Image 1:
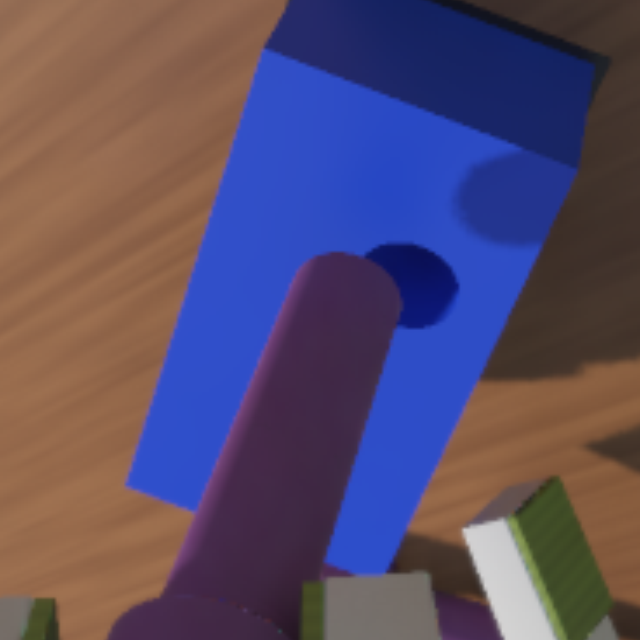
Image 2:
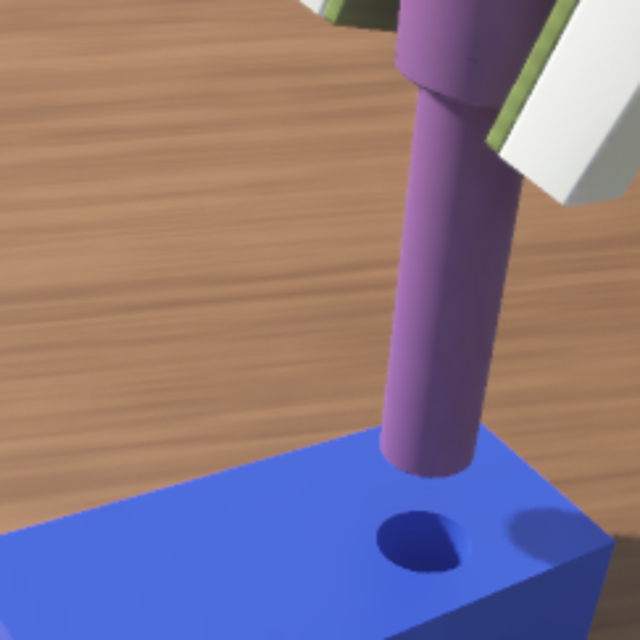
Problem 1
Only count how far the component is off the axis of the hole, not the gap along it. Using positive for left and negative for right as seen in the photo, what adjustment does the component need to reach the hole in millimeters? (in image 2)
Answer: -1 mm
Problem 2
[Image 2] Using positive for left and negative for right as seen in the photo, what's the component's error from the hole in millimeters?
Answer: +1 mm
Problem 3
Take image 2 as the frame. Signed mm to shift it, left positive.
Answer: -1 mm
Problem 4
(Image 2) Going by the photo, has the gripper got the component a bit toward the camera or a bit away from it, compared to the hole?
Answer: A bit away from the camera, 8 mm.
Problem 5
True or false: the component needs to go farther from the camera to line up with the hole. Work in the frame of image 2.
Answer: False
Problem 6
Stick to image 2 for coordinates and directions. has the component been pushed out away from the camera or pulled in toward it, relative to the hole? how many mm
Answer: pushed out away from the camera, 8 mm
